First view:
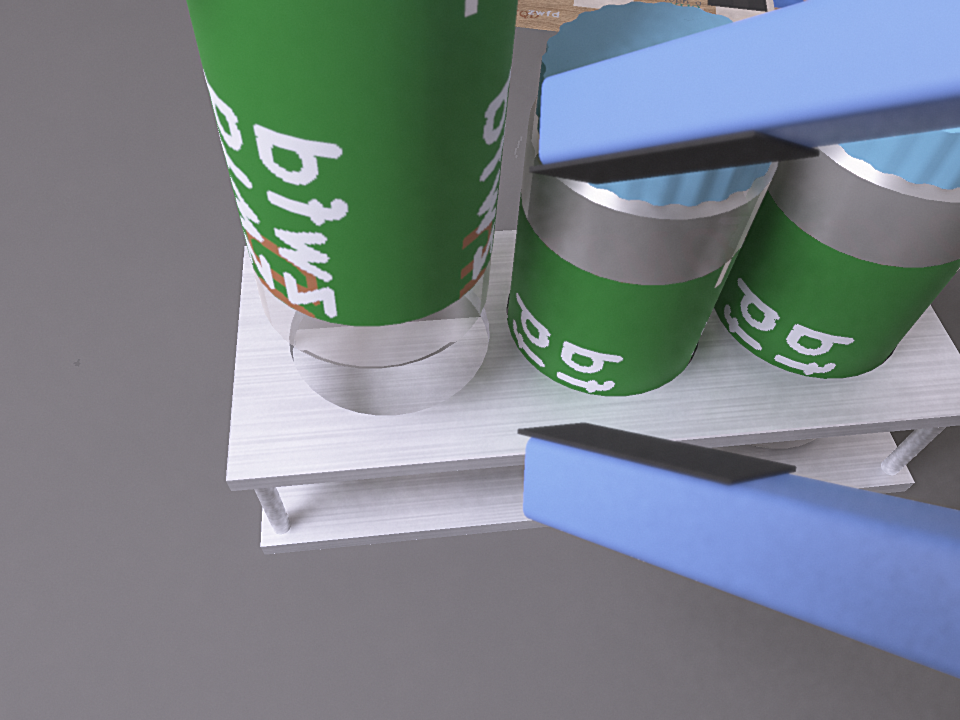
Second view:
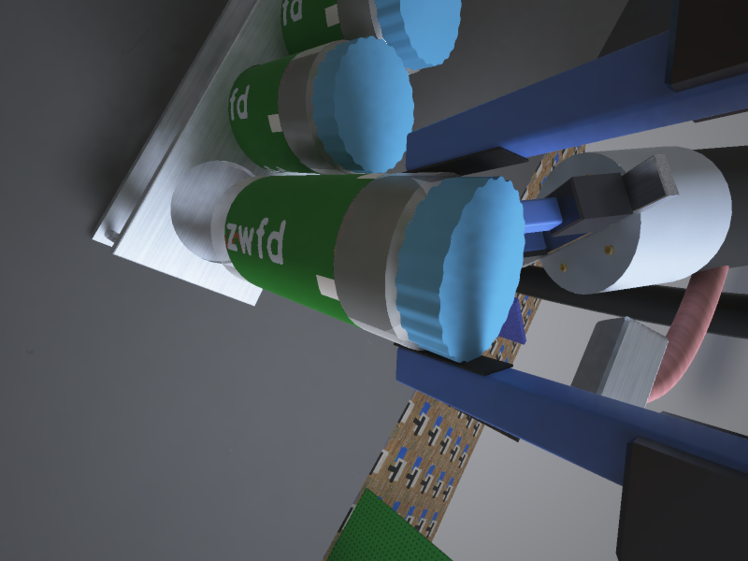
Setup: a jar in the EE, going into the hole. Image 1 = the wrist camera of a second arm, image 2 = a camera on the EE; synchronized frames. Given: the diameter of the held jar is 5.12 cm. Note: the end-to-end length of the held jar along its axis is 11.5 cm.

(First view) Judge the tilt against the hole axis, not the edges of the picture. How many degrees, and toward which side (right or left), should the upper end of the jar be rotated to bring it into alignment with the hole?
2° to the left
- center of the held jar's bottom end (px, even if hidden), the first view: (376, 284)

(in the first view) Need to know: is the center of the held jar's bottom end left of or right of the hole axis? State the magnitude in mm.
2.3 mm left

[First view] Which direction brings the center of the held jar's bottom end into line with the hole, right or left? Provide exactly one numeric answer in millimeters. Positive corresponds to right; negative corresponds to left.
2.3
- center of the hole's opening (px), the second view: (227, 214)

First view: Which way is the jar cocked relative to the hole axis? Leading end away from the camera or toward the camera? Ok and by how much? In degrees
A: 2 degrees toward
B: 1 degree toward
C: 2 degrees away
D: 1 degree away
A
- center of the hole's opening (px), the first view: (390, 330)
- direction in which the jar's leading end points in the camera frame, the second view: [-0.74, -0.20, 0.64]
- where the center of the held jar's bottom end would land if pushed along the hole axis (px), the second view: (237, 224)
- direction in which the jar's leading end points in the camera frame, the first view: [-0.06, 0.61, 0.79]
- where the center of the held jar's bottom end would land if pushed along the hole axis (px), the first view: (383, 353)
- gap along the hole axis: 26.8 mm

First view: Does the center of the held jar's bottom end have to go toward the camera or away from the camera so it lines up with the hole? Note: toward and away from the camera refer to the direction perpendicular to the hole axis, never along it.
away

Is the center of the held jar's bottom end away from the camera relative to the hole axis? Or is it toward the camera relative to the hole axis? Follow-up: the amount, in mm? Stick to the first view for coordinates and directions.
7.2 mm toward
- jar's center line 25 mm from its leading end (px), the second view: (293, 237)
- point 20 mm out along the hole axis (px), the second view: (246, 218)
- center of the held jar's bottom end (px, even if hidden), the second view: (264, 231)
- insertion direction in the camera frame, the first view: [-0.04, 0.58, 0.82]
